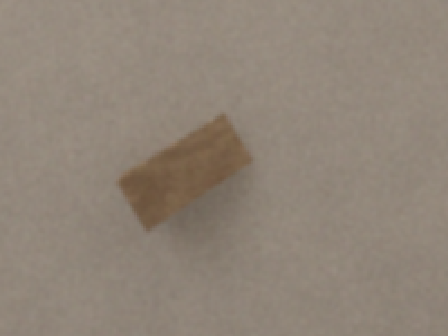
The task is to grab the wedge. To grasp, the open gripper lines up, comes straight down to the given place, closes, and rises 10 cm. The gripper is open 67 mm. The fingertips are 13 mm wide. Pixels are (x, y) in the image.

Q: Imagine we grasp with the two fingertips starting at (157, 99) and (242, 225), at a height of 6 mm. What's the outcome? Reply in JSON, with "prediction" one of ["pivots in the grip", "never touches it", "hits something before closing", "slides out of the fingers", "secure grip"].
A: {"prediction": "secure grip"}
